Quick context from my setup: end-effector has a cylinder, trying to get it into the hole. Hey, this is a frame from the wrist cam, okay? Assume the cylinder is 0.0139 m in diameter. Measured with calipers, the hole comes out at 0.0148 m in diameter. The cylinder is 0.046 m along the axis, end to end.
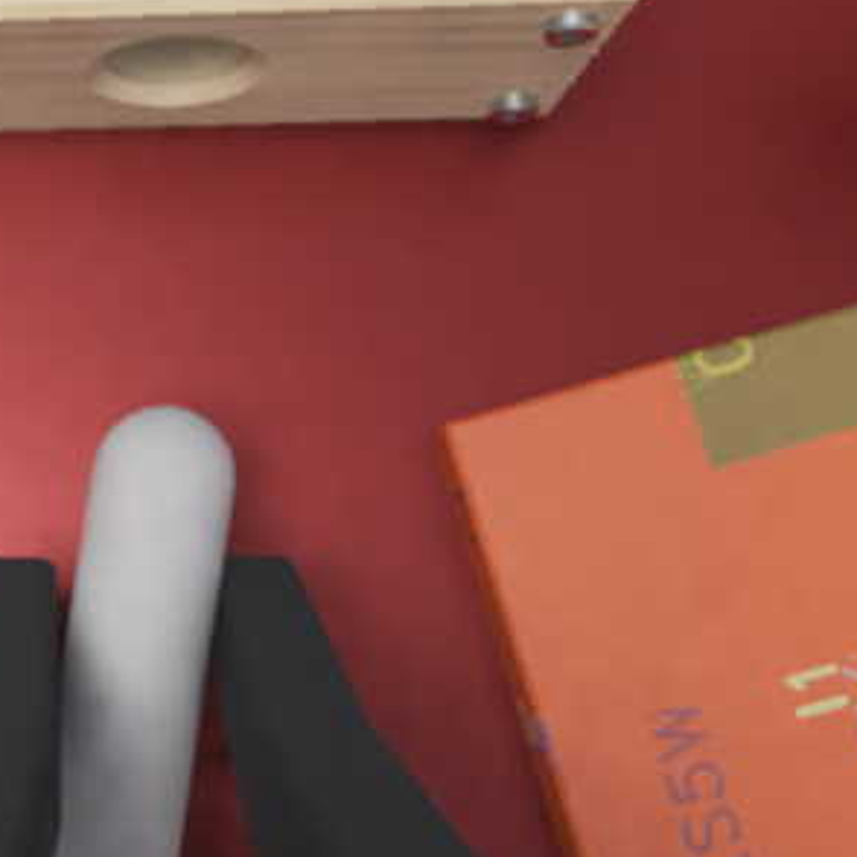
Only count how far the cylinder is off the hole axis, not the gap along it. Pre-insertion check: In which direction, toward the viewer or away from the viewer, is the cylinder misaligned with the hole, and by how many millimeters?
Away from the viewer, 1.3 mm
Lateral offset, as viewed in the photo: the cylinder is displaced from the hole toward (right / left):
Left
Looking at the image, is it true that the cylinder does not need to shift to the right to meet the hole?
No
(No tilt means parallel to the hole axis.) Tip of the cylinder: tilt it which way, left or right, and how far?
9° to the left
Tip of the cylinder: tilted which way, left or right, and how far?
9° to the right
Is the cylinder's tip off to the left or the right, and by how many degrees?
The right, 9°
